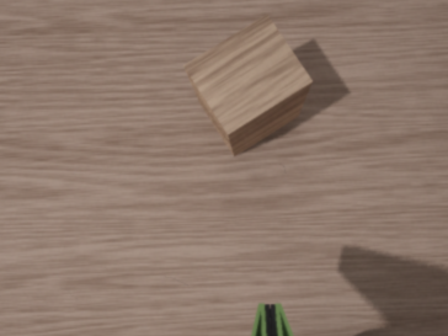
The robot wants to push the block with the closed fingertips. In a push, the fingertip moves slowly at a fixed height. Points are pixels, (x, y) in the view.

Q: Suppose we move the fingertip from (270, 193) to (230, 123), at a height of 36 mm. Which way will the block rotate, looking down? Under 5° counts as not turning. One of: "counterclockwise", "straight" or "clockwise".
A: clockwise
